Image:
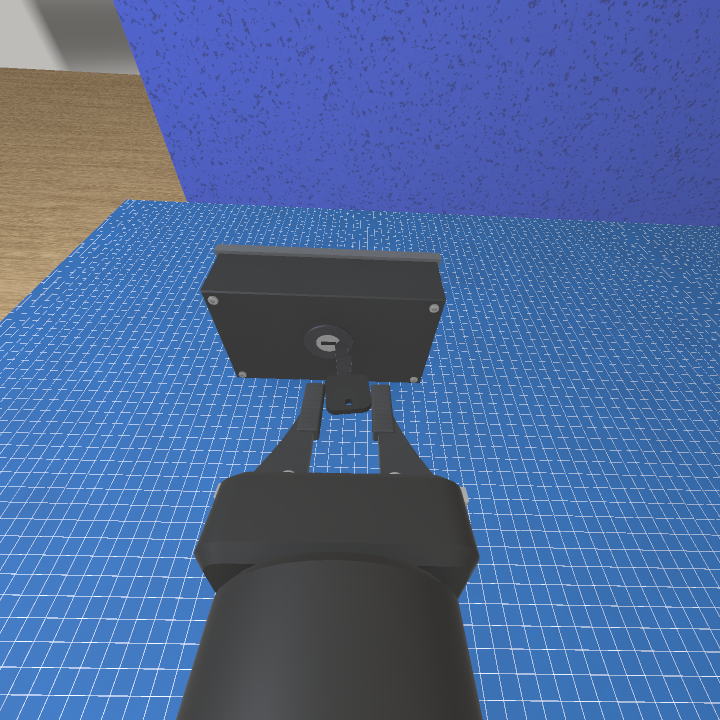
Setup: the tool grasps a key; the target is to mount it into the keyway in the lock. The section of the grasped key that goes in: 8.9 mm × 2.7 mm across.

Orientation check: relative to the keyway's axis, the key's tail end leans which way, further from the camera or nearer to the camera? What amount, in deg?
6° nearer
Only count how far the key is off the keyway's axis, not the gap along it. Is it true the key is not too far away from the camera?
Yes
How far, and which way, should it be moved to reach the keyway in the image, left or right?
8 mm left
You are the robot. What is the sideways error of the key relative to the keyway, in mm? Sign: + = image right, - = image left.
+8 mm
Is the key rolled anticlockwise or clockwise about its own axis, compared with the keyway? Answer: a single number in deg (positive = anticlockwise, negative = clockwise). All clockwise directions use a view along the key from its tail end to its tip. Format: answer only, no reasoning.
1
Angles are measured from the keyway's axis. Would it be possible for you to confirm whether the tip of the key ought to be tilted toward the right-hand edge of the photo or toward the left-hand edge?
It ought to be tilted toward the right-hand edge.
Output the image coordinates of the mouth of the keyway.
[328, 343]
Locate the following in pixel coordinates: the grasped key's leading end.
[342, 342]
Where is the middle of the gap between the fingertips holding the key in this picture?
[348, 388]
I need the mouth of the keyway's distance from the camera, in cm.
20.0 cm
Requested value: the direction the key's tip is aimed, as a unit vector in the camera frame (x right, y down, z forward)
[-0.11, -0.70, 0.70]
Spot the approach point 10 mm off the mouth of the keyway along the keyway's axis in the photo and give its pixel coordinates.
[327, 355]
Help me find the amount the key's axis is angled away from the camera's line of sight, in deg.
42
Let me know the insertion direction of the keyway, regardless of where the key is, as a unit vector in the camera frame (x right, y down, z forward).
[0.01, -0.77, 0.64]
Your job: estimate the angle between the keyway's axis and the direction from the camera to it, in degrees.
48
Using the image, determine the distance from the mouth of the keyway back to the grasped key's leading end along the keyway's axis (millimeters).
2
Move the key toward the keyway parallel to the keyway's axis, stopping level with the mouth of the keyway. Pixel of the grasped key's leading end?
[342, 339]
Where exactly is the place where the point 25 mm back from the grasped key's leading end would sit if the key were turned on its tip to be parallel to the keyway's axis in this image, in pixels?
[340, 375]
